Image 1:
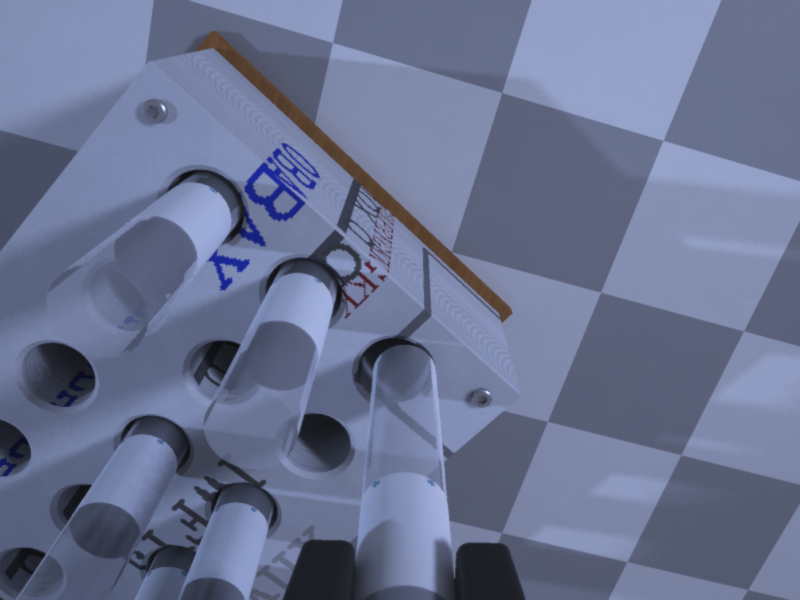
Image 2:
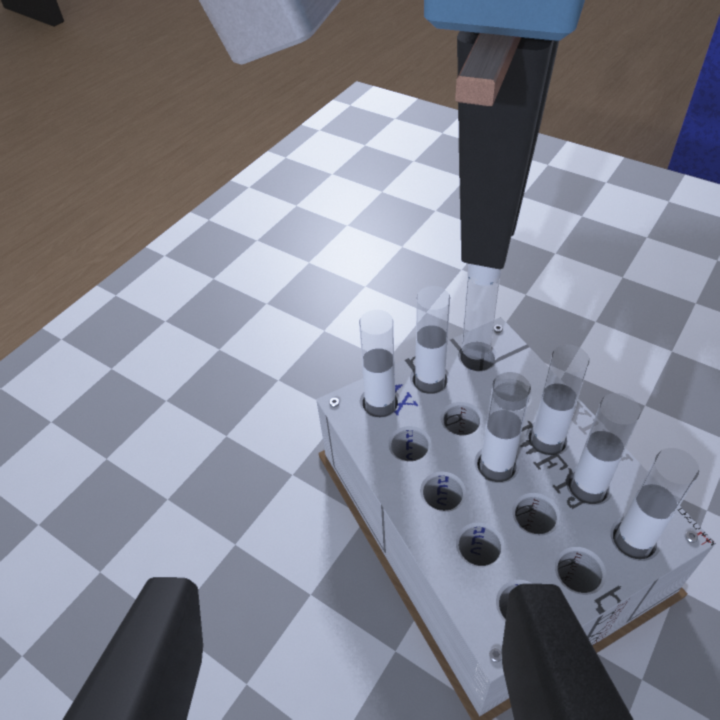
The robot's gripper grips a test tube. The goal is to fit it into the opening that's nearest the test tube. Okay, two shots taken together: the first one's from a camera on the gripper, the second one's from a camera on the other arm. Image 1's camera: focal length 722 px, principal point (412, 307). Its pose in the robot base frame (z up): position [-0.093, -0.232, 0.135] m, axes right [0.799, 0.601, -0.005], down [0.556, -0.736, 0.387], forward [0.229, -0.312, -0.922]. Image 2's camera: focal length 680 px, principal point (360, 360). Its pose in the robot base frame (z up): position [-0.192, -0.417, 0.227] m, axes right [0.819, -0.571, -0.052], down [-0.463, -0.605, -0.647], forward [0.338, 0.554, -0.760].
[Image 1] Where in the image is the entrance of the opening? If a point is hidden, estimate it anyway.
(394, 373)
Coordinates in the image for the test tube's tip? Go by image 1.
(404, 370)
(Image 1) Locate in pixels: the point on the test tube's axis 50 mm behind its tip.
(404, 552)
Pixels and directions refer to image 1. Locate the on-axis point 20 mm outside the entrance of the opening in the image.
(390, 429)
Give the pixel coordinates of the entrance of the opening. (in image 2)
(477, 356)
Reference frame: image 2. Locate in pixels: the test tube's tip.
(476, 349)
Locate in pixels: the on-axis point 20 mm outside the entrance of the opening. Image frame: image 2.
(481, 323)
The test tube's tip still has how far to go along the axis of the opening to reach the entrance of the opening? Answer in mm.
1.5 mm
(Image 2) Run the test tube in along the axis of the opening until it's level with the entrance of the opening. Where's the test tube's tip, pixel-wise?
(475, 352)
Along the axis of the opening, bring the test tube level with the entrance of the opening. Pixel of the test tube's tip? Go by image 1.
(404, 367)
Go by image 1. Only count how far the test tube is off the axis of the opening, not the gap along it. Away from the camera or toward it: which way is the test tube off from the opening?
toward
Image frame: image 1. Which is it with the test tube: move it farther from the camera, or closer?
Move it farther from the camera, 1.4 mm.
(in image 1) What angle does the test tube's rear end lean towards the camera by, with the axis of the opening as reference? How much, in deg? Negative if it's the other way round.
+1
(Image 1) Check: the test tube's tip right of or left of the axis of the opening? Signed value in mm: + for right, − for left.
+2.0
